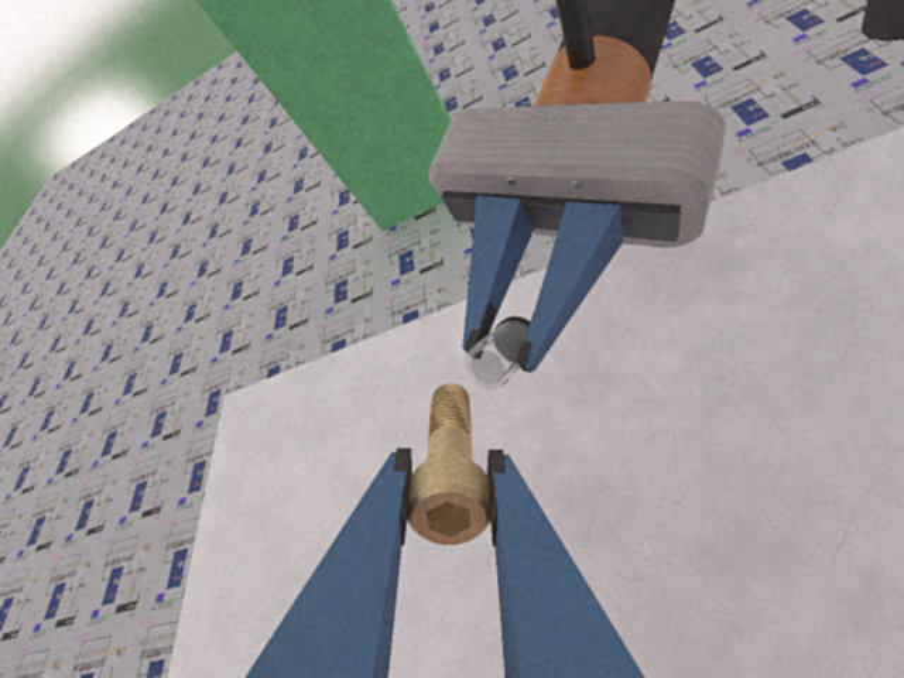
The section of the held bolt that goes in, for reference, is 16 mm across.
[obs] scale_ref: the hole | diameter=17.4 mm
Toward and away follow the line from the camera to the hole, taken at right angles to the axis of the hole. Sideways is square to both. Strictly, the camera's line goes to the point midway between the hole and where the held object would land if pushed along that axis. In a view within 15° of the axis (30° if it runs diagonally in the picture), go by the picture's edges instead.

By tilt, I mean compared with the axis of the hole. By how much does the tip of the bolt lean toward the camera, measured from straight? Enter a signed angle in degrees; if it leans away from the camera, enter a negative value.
-16°
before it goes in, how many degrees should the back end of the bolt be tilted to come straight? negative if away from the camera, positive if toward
-16°
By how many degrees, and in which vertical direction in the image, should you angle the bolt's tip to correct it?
24° down
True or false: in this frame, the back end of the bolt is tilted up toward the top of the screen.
False
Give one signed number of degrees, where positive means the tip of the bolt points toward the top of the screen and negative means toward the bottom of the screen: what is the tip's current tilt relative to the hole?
24
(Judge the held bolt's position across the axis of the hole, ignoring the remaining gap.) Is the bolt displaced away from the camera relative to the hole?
Yes
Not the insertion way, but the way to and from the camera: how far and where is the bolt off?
2 mm too far from the camera
